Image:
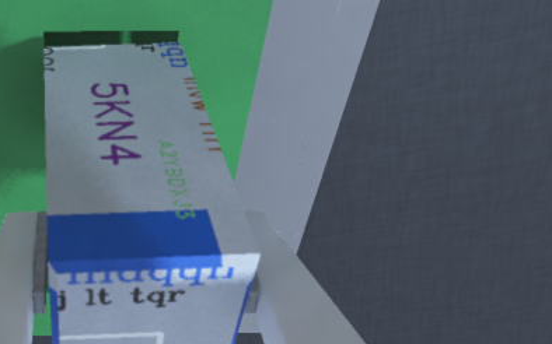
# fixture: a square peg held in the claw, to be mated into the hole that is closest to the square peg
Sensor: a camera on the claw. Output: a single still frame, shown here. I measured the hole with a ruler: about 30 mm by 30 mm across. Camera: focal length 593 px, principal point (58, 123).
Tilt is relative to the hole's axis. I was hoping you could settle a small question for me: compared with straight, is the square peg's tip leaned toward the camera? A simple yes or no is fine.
Yes
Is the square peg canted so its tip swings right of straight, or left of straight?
Left
